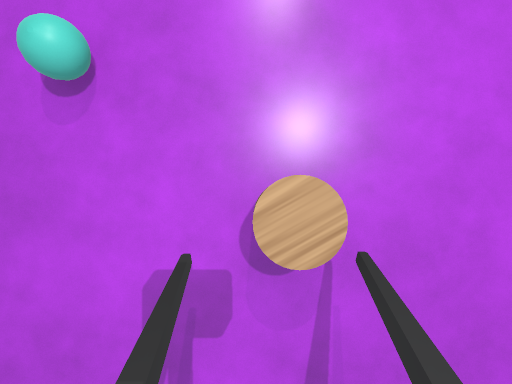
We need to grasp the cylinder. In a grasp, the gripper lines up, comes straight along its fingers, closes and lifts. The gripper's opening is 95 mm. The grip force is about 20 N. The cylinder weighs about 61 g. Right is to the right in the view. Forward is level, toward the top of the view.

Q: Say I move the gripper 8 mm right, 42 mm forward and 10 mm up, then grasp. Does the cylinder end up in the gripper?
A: No.

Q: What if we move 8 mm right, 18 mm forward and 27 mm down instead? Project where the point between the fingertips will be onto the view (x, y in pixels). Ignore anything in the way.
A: (282, 221)
